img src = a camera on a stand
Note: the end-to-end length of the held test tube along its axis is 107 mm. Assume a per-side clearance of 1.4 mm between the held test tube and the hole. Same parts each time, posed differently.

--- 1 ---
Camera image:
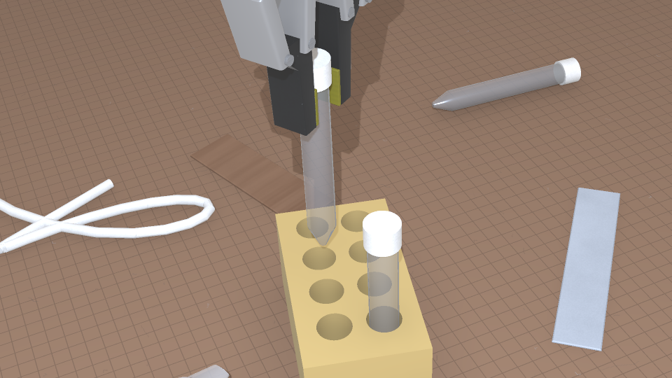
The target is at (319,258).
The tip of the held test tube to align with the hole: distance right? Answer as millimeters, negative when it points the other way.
-2
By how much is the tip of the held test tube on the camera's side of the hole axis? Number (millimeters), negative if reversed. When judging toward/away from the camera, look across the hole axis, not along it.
2
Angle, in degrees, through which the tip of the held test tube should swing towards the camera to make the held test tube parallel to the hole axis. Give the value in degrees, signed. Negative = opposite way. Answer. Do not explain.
0.9
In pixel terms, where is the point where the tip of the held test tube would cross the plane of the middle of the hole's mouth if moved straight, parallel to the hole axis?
(324,260)
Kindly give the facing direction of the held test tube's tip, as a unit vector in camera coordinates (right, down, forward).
[0.04, 0.76, 0.65]
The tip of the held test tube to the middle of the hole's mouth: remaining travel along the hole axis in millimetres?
12 mm

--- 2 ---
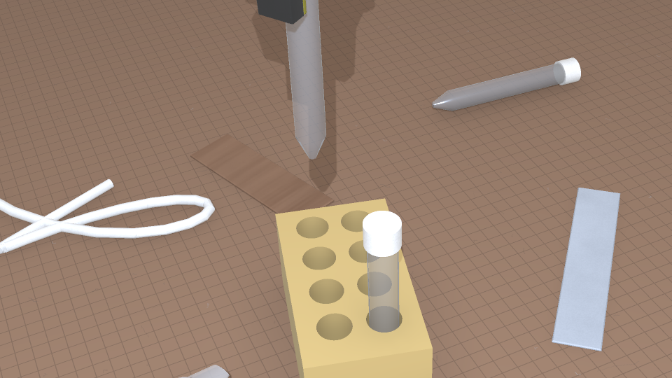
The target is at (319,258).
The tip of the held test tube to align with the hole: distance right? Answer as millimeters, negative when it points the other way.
0
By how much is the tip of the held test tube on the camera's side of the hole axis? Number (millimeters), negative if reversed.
0
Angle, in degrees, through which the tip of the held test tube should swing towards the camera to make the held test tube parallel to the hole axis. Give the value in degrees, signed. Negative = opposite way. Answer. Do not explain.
0.0
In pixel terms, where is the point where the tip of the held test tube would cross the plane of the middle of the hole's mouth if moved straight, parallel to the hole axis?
(320,258)
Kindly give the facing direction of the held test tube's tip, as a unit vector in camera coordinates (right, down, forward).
[0.04, 0.77, 0.64]
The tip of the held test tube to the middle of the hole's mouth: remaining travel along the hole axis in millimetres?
64 mm

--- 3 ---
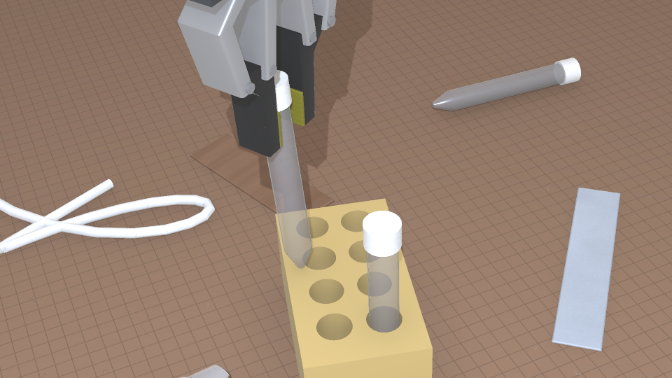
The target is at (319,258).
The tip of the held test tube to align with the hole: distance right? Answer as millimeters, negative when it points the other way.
9
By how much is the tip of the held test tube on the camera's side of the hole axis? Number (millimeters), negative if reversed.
5
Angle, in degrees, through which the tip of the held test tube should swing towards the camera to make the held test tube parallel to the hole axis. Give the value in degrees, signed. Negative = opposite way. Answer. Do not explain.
-3.0
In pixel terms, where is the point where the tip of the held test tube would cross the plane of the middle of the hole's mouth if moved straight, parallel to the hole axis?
(301,266)
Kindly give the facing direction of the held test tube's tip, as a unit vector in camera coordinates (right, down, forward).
[0.11, 0.80, 0.60]
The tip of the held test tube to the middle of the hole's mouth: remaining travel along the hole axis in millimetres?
0 mm

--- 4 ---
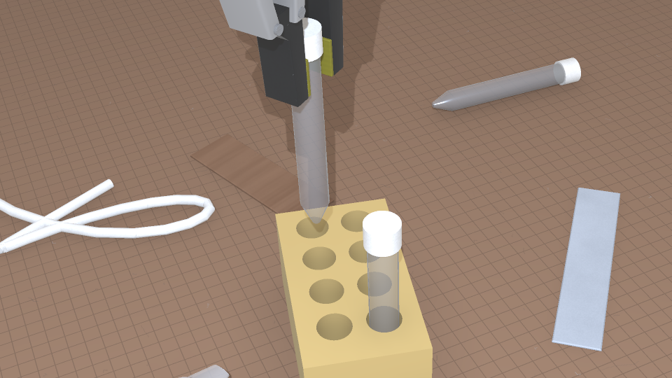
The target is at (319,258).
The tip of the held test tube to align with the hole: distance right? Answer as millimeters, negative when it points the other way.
0
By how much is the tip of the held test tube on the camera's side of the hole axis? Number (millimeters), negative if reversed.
0
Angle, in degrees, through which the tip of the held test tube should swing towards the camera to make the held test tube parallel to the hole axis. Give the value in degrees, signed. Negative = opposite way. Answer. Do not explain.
0.0
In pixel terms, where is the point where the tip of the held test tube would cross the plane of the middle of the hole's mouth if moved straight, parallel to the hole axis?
(319,258)
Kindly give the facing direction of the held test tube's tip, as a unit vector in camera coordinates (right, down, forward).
[0.05, 0.77, 0.64]
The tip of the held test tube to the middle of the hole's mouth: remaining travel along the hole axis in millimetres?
25 mm

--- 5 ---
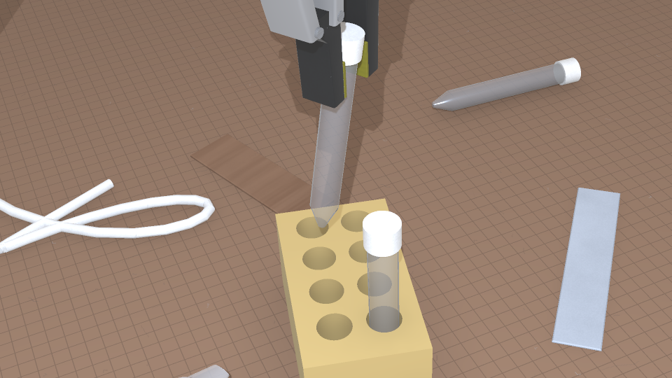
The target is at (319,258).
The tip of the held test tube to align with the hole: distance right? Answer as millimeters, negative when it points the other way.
-2
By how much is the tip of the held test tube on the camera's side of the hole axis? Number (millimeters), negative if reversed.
-3
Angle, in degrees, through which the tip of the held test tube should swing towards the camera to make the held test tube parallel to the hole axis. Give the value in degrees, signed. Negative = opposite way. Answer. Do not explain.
-1.8
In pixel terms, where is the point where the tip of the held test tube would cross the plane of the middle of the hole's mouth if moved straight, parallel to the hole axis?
(323,253)
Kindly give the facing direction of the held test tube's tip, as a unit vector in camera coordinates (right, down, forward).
[-0.10, 0.79, 0.60]
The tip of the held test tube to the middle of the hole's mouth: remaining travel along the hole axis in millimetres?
19 mm
